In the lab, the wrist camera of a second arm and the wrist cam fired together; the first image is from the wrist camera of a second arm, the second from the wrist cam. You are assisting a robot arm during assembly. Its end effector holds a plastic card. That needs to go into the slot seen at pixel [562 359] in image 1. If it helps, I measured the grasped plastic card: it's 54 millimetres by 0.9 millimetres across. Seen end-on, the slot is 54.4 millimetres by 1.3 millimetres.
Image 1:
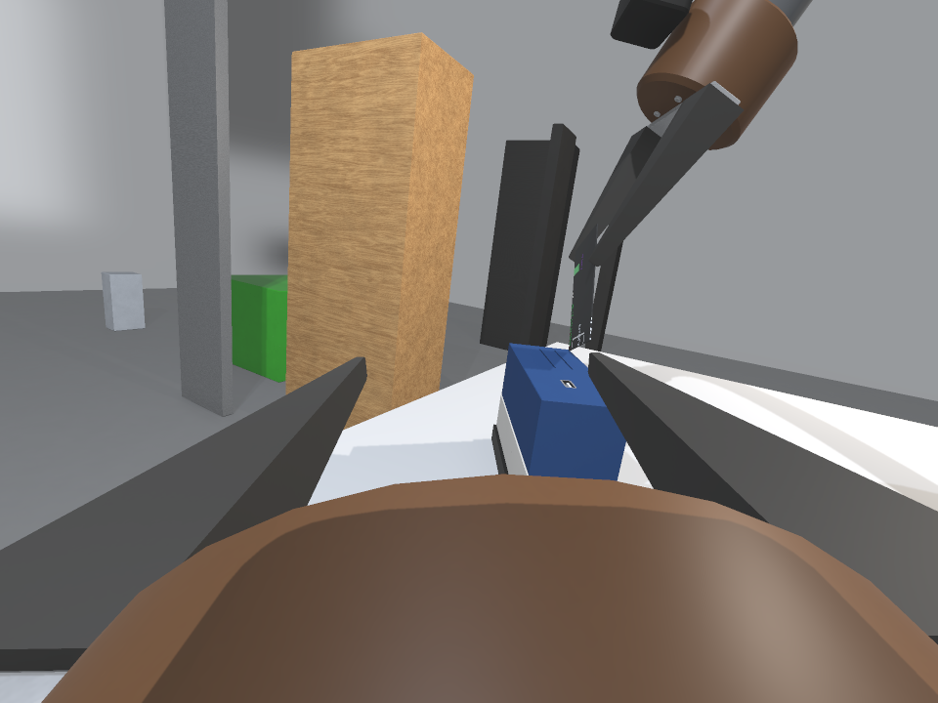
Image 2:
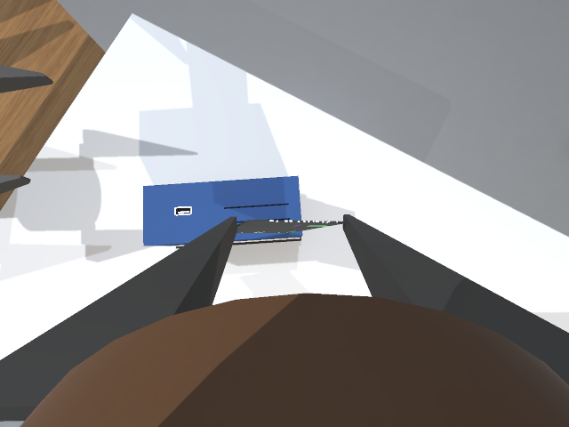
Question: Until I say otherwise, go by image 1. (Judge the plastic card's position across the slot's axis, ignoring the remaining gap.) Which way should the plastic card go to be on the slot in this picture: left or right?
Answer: left
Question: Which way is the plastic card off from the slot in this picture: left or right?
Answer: right
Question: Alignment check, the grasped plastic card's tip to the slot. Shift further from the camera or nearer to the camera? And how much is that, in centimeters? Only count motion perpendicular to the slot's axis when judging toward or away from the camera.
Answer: 0.31 cm nearer
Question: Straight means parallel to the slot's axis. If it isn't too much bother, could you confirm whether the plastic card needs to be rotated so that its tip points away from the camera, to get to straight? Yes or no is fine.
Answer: Yes
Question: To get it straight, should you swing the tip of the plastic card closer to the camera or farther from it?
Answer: farther
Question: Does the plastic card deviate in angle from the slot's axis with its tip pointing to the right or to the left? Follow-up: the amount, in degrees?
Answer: 6 degrees right
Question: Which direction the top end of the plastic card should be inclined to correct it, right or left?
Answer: It should be inclined to the right.
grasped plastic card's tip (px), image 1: (578, 346)
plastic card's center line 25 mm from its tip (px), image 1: (580, 314)
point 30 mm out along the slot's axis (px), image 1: (569, 320)
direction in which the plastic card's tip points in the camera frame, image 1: [-0.10, 0.99, -0.13]
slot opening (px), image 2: (257, 220)
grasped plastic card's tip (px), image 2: (256, 232)
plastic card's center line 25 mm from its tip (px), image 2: (265, 230)
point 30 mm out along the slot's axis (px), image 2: (252, 217)
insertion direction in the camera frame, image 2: [0.01, 0.12, 0.99]
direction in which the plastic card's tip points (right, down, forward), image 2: [-0.36, 0.13, 0.92]
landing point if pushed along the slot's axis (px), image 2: (257, 233)
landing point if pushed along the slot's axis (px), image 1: (576, 360)
